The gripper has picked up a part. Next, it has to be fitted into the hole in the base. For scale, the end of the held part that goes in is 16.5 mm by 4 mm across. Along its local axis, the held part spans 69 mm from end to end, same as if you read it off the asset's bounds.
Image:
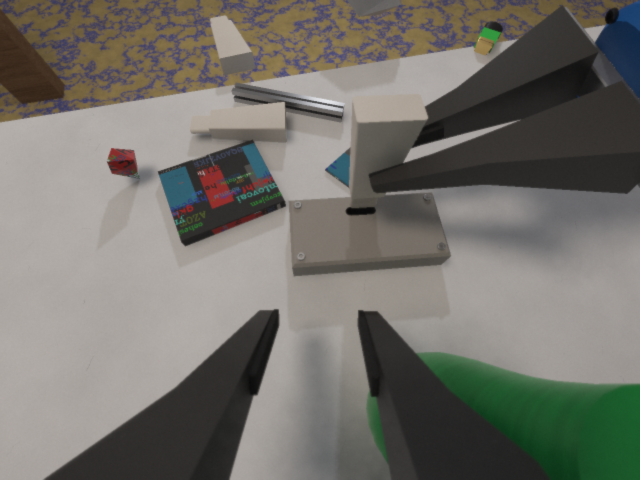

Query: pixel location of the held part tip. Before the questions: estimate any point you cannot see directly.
(362, 204)

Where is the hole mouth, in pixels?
(360, 210)

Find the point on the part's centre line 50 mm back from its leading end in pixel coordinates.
(379, 144)

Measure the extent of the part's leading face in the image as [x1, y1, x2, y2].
[349, 201, 375, 208]

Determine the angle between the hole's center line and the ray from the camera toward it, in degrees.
33°

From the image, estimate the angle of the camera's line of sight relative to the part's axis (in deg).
34°

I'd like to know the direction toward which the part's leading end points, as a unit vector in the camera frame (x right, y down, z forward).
[-0.03, 0.41, 0.91]

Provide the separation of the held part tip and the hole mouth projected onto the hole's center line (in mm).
1.4 mm

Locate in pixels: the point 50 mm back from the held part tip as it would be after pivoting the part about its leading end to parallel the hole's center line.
(379, 144)

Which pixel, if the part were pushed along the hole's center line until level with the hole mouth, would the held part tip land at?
(362, 206)

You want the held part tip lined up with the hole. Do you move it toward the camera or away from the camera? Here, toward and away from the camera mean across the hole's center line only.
toward

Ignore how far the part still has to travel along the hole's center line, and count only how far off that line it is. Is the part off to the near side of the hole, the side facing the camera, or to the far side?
far

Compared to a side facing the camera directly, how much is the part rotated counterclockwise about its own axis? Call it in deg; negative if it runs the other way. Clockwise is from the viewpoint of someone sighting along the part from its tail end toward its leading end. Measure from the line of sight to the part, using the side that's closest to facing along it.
22
